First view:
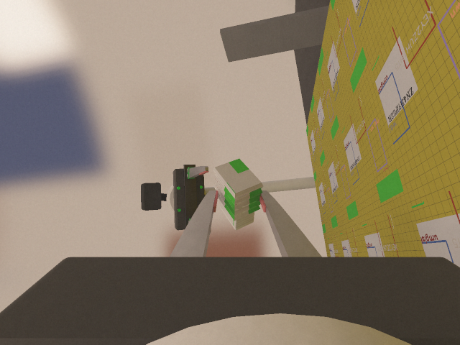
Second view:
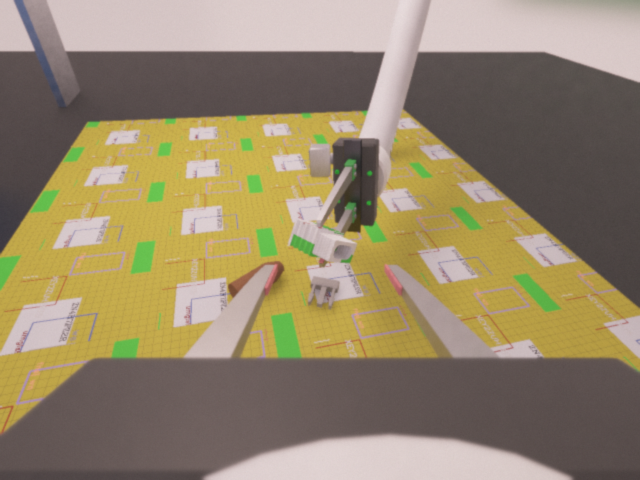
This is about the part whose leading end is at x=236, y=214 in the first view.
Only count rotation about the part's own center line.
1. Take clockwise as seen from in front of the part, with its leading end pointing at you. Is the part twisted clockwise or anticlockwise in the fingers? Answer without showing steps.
Clockwise

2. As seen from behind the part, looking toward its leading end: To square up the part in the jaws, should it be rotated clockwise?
Yes

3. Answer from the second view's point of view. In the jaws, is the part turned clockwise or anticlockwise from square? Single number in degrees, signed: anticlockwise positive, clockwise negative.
-29

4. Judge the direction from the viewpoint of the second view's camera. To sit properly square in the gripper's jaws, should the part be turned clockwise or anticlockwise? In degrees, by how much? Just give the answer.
Anticlockwise, 29°
